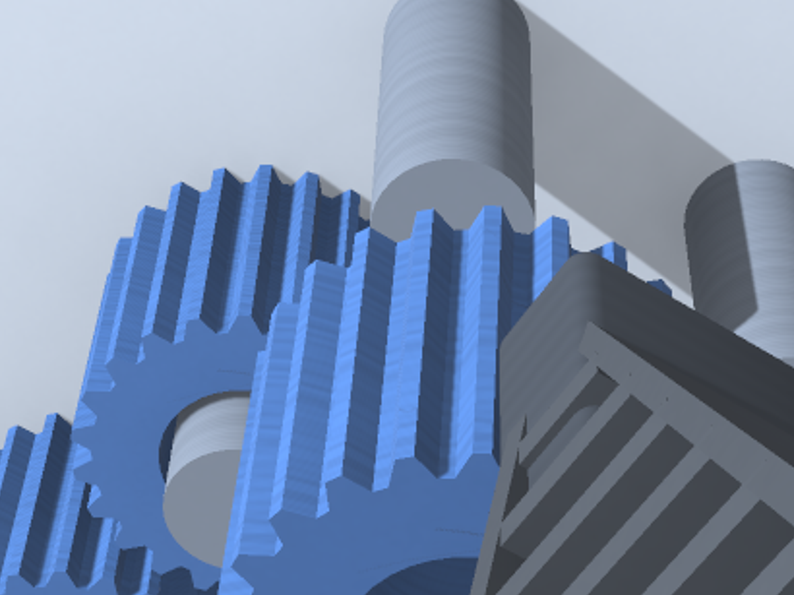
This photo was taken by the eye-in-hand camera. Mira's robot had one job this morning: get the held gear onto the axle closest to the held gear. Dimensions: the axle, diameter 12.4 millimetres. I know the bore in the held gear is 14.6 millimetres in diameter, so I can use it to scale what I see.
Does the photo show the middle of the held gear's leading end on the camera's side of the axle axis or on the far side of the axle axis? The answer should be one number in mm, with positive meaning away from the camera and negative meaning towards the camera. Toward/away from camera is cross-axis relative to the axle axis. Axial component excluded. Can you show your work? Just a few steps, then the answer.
Leading end at (481, 397), axle at (452, 231)
Gap along the axis ≈ 28.1 mm
Pushed straight on, it lands at (482, 176)
Its miss has a component of 55.6 px towards the camera
Scale that way ≈ 11.71 px/mm
Offset = 55.6 / 11.71 = 4.7 mm
Answer: -4.7
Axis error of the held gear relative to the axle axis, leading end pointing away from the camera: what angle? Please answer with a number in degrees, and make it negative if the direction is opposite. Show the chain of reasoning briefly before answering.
If it were straight, the held gear would be seen about 35° from end-on
It's seen about 37° from end-on
Its tail end leans 37 - 35 = 2° away from the camera, so its leading end points towards the camera
Answer: -2
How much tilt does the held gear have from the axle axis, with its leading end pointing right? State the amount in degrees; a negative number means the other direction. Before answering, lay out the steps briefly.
Leading end at (481, 397)
10 mm back along its center line: (476, 496)
If it were straight, that would be at (481, 491)
The difference has a component of 4.2 px left
At about 16.37 px/mm, that's 4.2 / 16.37 = 0.3 mm
Its tail end leans asin(0.3 / 10) = 2° that way, so its leading end points right
Answer: 2
